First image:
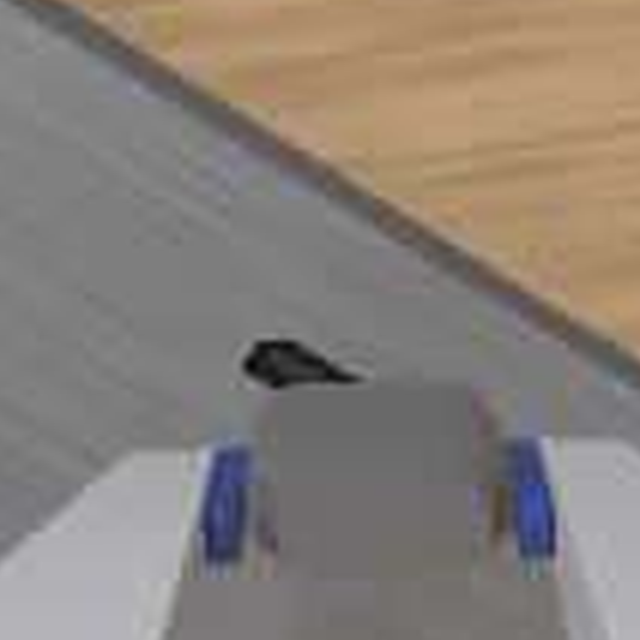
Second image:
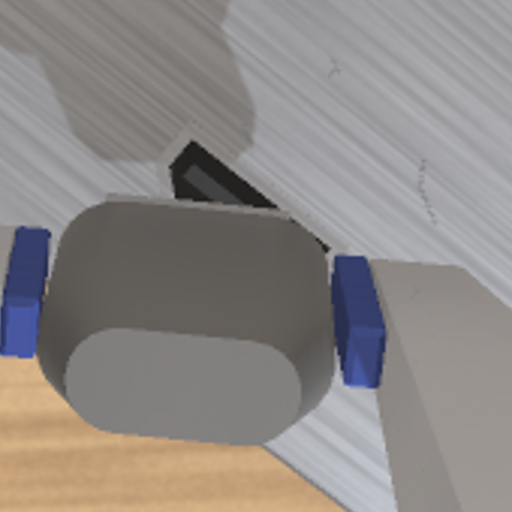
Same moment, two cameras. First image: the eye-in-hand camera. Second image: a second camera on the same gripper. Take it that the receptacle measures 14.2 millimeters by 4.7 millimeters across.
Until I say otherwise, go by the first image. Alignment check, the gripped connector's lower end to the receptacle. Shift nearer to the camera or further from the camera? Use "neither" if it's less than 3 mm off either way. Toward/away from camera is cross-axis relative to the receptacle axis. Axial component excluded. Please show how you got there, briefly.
The first image: tip at (368, 407), receptacle at (323, 389)
The second image: tip at (195, 228), receptacle at (243, 216)
Let g be the gap along the axis, d the offset away from the first image's camera, and s the offset to the right in the first image
s ≈ 3.8 mm
In the first image it looks 1.3 mm out along the axis: 0.29 g + 0.96 d - 0.04 s = 1.3
In the second image it looks 0.5 mm out along the axis: 0.3 g - 0.92 d - 0.24 s = 0.5
Solving: g = 4.9 mm, d = 0.0 mm
So: neither
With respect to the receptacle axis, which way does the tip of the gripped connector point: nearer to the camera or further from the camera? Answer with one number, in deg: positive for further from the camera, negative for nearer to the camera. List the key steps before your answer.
If it were straight, the gripped connector would be seen about 17° from end-on
It's seen about 16° from end-on
Its back end leans 17 - 16 = 1° nearer to the camera, so its tip points further from the camera
So: 1
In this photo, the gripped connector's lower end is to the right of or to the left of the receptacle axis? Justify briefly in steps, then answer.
Tip at (368, 407), receptacle at (323, 389)
Gap along the axis ≈ 4.8 mm
Pushed straight in, it lands at (367, 390)
Its miss has a component of 44.3 px to the right
Scale that way ≈ 11.59 px/mm
Offset = 44.3 / 11.59 = 3.8 mm
So: Right
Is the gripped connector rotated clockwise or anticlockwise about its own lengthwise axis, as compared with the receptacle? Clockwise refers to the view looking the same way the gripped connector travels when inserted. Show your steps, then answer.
Across its tip, its midline runs from (284, 410) to (451, 404)
Matched to the receptacle, that would run from (297, 365) to (437, 448)
So it's rolled about 34° anticlockwise
So: Anticlockwise
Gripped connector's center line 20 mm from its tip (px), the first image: (378, 479)
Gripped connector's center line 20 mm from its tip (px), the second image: (188, 323)
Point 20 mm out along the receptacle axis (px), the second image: (252, 302)
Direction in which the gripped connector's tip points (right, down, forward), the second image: [0.03, -0.35, 0.94]
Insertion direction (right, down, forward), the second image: [-0.01, -0.33, 0.94]
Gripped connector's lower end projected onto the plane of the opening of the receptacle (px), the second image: (195, 209)
